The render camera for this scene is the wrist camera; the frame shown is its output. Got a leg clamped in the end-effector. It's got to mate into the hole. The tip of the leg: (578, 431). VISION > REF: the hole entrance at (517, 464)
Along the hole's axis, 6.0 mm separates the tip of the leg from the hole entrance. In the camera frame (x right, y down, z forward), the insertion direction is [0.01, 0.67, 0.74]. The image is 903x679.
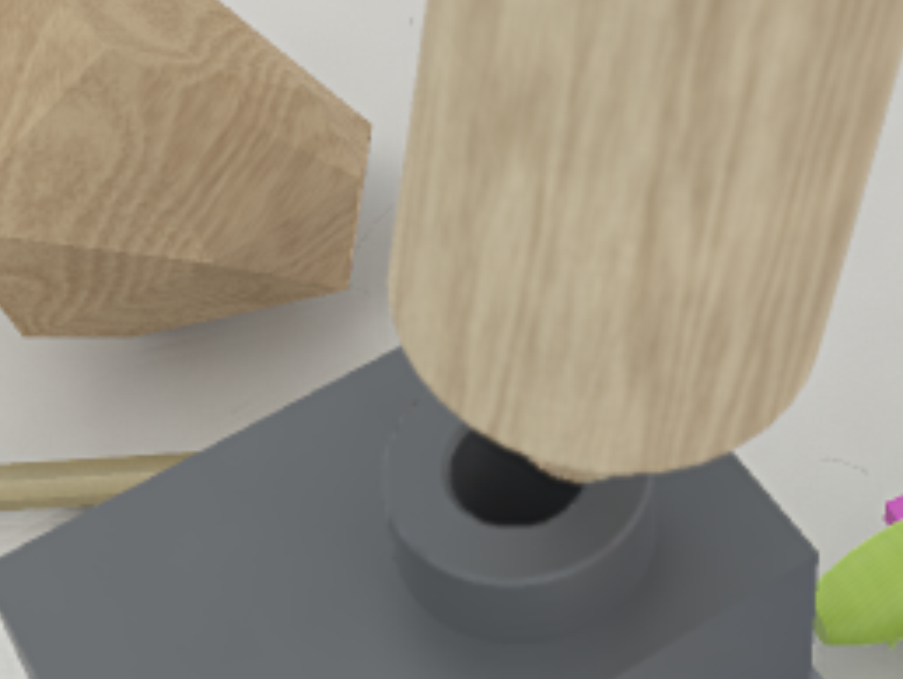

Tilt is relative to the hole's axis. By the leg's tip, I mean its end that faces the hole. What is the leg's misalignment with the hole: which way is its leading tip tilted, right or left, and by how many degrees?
Left, 9.3 degrees
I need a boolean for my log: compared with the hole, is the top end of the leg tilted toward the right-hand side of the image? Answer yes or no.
yes
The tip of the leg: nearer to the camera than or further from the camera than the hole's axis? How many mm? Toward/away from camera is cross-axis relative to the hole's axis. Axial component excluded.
Nearer, 1.6 mm
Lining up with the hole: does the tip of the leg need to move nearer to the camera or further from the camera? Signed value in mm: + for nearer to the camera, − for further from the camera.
-1.6
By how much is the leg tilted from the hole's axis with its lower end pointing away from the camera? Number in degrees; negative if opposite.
1.6
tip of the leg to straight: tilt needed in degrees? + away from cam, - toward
-1.6°
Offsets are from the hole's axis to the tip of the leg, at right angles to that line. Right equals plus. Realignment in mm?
-5.0 mm
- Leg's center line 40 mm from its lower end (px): (651, 84)
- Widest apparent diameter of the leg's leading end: 122 px
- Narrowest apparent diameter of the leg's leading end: 100 px
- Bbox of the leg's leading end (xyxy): [517, 381, 638, 482]
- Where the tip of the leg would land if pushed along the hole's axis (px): (581, 474)
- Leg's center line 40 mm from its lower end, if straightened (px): (550, 76)
